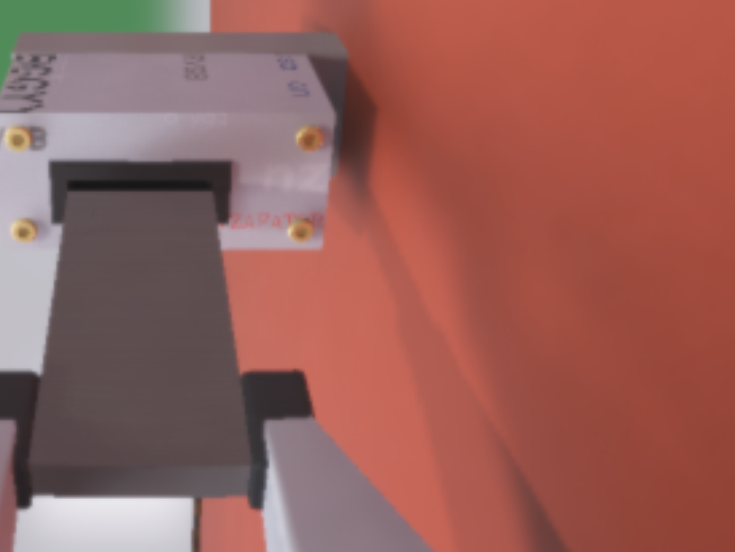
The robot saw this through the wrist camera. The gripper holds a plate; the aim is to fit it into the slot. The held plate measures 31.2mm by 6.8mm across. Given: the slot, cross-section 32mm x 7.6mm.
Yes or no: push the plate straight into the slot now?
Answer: Yes. It's lined up and straight, so push it straight in.
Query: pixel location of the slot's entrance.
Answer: (140, 195)
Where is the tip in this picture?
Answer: (140, 204)
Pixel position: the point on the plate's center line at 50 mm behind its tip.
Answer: (140, 345)
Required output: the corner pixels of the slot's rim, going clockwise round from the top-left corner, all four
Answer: (67, 180), (213, 180), (211, 210), (68, 210)
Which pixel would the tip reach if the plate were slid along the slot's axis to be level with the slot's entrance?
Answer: (140, 195)
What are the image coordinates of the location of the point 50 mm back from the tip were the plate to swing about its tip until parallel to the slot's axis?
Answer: (140, 345)
